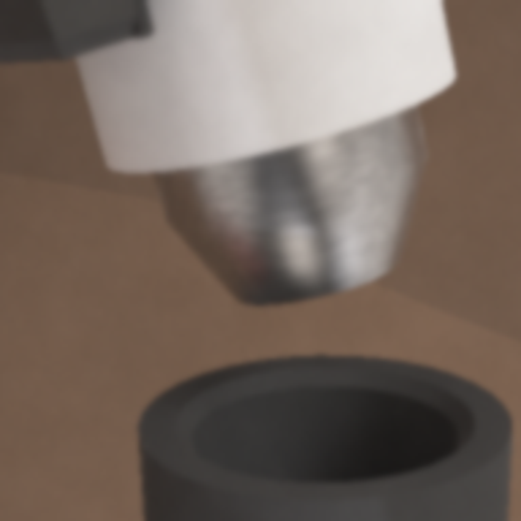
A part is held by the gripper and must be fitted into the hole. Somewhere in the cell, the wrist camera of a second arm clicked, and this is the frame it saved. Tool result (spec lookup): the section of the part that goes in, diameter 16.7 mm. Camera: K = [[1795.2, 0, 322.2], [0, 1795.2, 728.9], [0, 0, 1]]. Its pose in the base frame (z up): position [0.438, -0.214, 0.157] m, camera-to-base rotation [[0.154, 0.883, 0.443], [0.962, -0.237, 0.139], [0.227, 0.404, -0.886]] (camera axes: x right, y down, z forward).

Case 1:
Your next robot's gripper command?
Tilt the part's back end 13° right and 4° closer to the camera, pivoting on its tip. Shift the part 3.0 mm closer to the camera. Then guide it straight in.

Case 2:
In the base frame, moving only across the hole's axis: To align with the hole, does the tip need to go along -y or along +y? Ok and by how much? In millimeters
-y, 0.3 mm

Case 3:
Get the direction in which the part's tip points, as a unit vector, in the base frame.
[1.00, 0.08, 0.00]

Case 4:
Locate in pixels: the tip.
(317, 276)

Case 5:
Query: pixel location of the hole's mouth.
(325, 421)

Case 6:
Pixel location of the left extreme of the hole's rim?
(191, 422)

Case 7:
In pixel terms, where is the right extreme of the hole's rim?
(459, 420)

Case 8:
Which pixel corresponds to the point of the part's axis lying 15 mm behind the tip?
(258, 30)

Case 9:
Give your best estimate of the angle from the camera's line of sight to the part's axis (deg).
77°

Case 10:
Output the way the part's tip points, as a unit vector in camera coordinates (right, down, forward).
[0.23, 0.86, 0.46]

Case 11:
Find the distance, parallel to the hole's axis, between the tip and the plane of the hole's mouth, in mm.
8.5 mm

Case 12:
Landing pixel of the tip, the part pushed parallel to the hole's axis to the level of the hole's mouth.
(318, 403)

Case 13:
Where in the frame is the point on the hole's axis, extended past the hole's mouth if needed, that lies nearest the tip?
(324, 291)
